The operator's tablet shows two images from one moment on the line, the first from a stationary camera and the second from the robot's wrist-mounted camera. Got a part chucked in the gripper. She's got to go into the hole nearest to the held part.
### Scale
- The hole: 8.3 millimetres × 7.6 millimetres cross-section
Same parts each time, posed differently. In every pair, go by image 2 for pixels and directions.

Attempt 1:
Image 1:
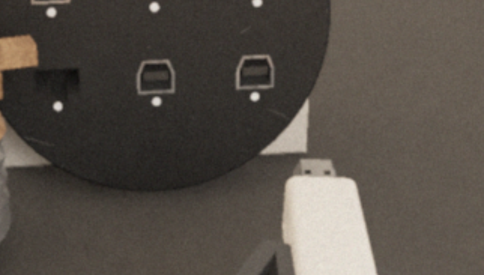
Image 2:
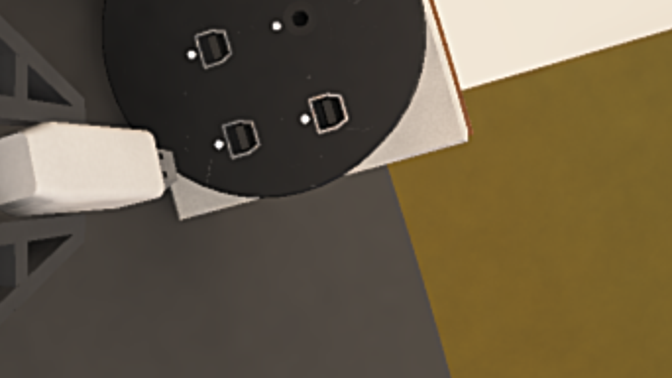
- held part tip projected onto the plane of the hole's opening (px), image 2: [248, 136]

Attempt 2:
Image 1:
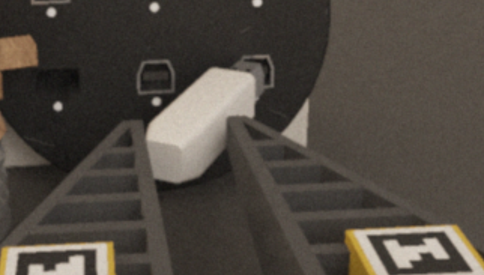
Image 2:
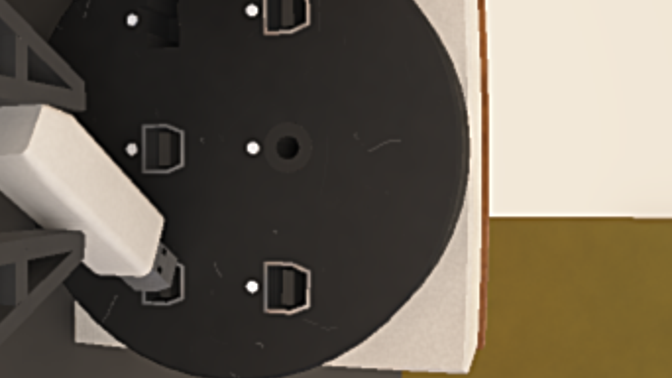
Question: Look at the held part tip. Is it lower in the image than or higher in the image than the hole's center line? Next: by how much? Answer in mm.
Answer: higher, 1.9 mm
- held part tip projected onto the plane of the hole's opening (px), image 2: [165, 270]
